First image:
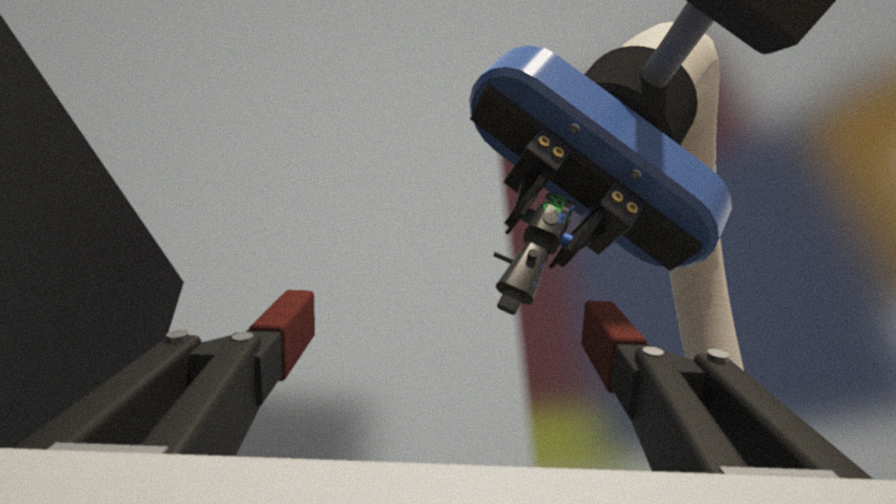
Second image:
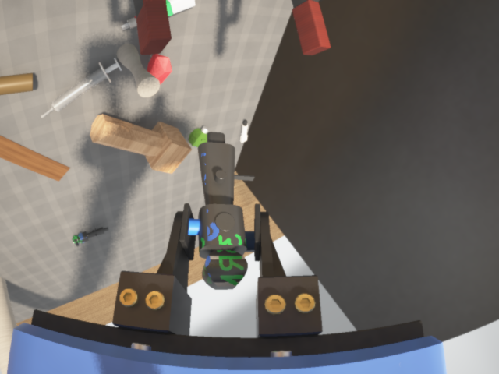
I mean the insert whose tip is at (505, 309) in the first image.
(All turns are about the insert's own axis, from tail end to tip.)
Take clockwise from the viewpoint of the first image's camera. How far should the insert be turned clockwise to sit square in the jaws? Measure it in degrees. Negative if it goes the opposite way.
+15.0
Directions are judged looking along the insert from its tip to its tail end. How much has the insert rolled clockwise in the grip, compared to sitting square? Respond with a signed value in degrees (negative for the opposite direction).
-15.0
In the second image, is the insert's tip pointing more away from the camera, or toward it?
Away
